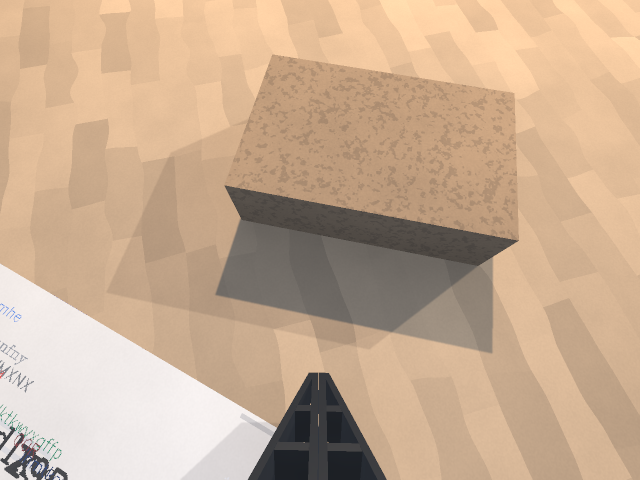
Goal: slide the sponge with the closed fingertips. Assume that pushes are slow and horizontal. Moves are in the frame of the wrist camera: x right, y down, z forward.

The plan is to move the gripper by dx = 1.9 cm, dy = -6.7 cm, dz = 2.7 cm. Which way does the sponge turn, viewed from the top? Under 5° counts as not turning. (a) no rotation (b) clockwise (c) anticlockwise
a

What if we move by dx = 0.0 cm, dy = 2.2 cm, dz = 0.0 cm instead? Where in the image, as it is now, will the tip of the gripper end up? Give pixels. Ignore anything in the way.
(318, 451)
